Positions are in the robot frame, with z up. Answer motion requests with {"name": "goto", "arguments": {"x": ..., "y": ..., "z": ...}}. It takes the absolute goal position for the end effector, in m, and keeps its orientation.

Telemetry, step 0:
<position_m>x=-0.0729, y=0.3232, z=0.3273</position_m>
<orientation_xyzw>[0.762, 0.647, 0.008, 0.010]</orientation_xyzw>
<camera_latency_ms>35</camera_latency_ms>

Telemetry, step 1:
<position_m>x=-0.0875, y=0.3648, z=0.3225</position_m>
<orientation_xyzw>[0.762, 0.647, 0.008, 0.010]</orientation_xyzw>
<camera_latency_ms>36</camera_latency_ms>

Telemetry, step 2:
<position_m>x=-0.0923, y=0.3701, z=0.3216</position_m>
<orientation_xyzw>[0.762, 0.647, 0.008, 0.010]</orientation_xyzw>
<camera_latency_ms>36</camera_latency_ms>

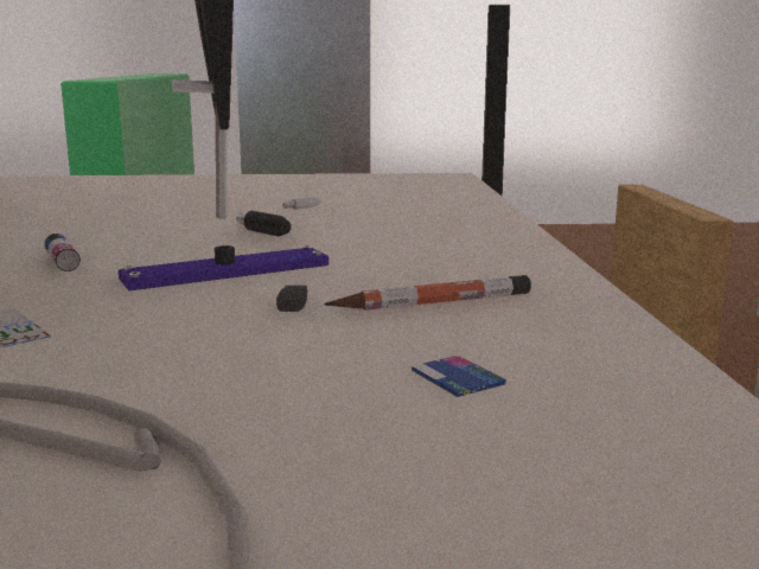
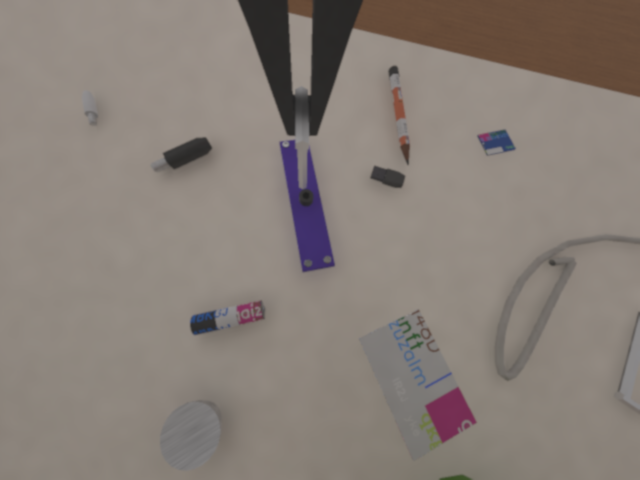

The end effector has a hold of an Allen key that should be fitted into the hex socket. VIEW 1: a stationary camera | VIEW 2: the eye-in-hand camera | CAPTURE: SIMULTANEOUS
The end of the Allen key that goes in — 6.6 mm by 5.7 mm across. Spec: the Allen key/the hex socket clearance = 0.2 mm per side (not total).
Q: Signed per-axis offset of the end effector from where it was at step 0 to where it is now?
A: x=-0.0194, y=0.0469, z=-0.0057
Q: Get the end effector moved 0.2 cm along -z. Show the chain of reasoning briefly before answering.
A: Now at x=-0.0923, y=0.3701, z=0.3216
Move by x=0.0000, y=0.0000, z=-0.0020
x: -0.0923 + 0.0000 = -0.0923
y: 0.3701 + 0.0000 = 0.3701
z: 0.3216 - 0.0020 = 0.3196
Answer: {"name": "goto", "arguments": {"x": -0.0923, "y": 0.3701, "z": 0.3196}}
